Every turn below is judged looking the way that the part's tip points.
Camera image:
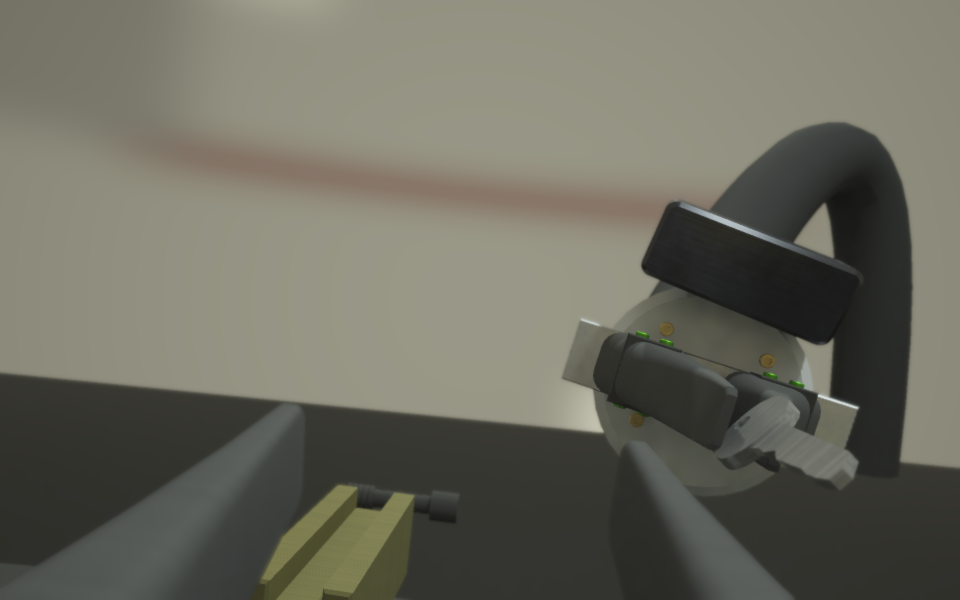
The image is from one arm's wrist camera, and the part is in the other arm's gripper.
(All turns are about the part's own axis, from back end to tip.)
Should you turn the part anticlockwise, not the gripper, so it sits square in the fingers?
no
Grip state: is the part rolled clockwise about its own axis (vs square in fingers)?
no
